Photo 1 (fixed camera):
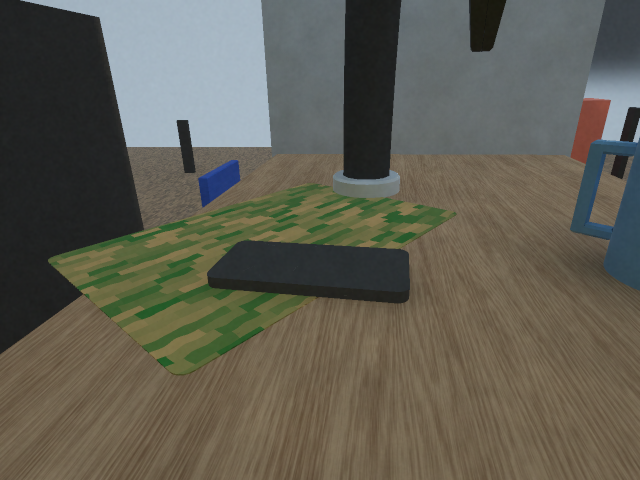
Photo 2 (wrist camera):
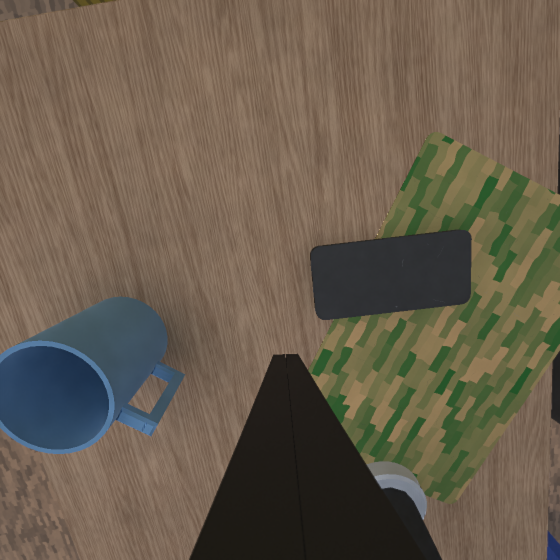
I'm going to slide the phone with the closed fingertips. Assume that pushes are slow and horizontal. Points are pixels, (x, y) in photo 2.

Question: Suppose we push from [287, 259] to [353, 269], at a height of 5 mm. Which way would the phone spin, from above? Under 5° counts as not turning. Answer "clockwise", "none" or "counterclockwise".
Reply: none

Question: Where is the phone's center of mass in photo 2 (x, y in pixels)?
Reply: [390, 275]
